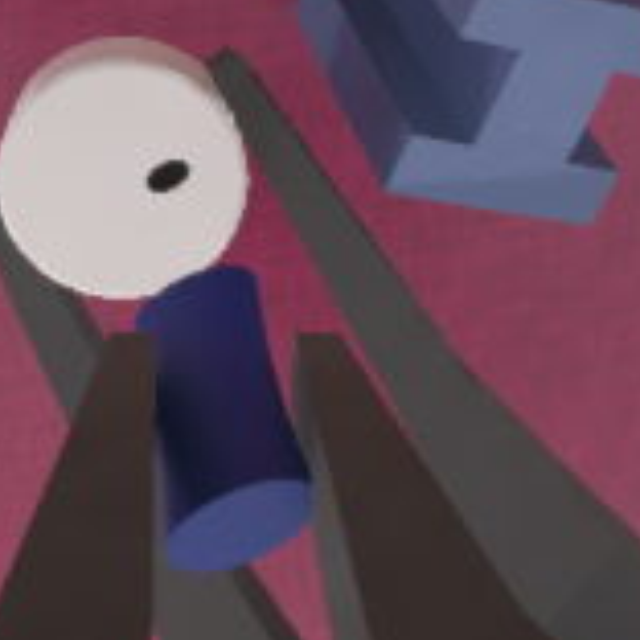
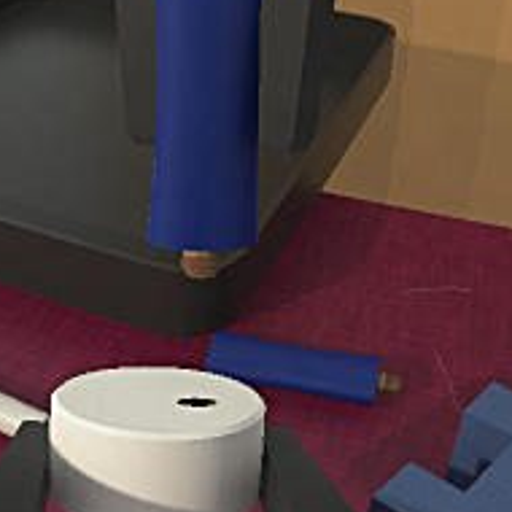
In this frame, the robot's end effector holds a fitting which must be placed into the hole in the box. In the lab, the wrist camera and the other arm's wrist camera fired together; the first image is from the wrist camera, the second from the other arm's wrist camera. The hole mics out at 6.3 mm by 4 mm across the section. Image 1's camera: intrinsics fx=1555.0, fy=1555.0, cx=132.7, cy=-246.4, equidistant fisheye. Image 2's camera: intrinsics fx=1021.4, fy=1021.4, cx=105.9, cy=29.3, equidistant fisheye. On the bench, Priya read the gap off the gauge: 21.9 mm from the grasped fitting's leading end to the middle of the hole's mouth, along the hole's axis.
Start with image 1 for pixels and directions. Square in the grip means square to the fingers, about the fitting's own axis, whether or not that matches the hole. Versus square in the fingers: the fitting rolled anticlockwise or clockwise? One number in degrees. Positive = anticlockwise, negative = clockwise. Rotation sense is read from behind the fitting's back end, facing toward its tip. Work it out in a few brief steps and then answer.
Across its tip, its midline runs from (175, 290) to (204, 274)
Square in the fingers, that would run from (173, 283) to (207, 281)
So it's rolled about 31° anticlockwise
Answer: +31
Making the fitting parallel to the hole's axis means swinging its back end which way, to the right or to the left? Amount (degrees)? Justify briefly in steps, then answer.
Tip at (190, 282)
30 mm back along its center line: (222, 433)
If it were straight, that would be at (195, 384)
The difference has a component of 25.5 px to the right
At about 9.94 px/mm, that's 25.5 / 9.94 = 2.6 mm
Its back end leans asin(2.6 / 30) = 5° that way, so its tip points to the left
Answer: left, 5°
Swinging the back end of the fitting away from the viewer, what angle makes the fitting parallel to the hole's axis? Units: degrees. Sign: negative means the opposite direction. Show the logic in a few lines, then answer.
If it were straight, the fitting would be seen about 20° from end-on
It's seen about 33° from end-on
Its back end leans 33 - 20 = 13° away from the viewer, so its tip points toward the viewer
Answer: -13
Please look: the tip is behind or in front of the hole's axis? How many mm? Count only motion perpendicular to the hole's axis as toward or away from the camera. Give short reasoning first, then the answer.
Image 1: tip at (190, 282), hole at (167, 176)
Image 2: tip at (201, 274), hole at (197, 402)
Let g be the gap along the axis, d the offset away from image 1's camera, and s the offset to the right in image 1
s ≈ 2.3 mm
In image 1 it looks 12.8 mm out along the axis: 0.28 g + 0.96 d - 0.02 s = 12.8
In image 2 it looks 18.2 mm out along the axis: 0.94 g - 0.31 d - 0.12 s = 18.2
Solving: g = 22.0 mm, d = 7.0 mm
Answer: behind, 7.0 mm
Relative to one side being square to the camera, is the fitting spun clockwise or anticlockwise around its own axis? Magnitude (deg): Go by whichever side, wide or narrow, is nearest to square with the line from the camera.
anticlockwise, 20°
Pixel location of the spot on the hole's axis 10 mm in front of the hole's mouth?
(168, 198)
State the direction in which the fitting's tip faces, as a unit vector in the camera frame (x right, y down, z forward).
[-0.08, -0.22, 0.97]
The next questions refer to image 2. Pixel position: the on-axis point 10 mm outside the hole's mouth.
(200, 340)
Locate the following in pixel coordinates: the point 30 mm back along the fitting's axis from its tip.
(210, 69)
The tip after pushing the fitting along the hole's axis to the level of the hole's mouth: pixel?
(193, 418)
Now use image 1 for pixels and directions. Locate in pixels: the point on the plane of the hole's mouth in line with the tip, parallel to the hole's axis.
(187, 225)
